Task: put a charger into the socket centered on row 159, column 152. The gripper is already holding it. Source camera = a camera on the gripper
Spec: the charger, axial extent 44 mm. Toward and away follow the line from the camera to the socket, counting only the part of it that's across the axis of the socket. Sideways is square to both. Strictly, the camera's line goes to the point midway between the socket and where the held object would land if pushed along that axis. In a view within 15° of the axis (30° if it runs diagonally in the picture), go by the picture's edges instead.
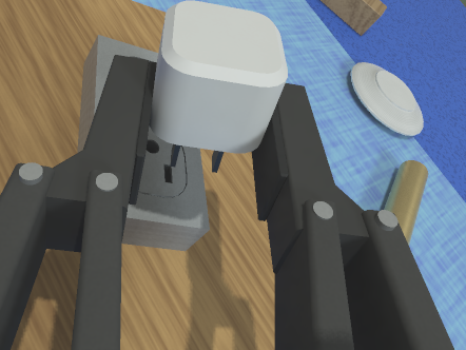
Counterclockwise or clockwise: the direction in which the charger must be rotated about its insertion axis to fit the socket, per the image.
counterclockwise
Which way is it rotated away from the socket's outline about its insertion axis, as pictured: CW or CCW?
CW
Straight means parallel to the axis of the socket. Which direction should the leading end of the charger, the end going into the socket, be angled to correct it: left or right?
left
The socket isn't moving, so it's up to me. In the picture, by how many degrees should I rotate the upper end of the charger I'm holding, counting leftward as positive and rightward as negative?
-17°
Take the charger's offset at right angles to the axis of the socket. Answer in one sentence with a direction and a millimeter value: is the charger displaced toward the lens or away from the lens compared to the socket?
It is displaced 15.8 mm toward the lens.
